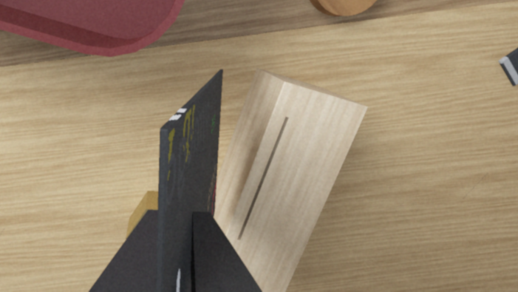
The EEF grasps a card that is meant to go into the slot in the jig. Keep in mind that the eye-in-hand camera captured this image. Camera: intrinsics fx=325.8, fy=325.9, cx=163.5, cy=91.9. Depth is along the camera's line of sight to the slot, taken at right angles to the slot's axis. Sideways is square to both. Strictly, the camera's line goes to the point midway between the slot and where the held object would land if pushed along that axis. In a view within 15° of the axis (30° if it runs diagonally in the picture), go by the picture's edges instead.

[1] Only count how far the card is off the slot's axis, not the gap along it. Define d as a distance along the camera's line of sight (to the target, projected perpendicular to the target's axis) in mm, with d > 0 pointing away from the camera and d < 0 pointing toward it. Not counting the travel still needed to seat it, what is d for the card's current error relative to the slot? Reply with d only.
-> -24.1

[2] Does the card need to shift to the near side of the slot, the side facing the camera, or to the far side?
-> far

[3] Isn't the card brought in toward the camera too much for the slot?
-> Yes

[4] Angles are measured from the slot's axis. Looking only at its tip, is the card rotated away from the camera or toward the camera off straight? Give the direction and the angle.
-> Away from the camera, 10°

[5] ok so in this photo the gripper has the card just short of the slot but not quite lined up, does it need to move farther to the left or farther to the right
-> farther to the right

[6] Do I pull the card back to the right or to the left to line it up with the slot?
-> right

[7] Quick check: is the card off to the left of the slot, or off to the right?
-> It's off to the left.

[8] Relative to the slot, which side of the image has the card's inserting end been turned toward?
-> Right

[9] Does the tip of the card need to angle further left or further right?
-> Further left

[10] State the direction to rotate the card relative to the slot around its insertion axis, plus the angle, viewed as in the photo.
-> clockwise, 15°
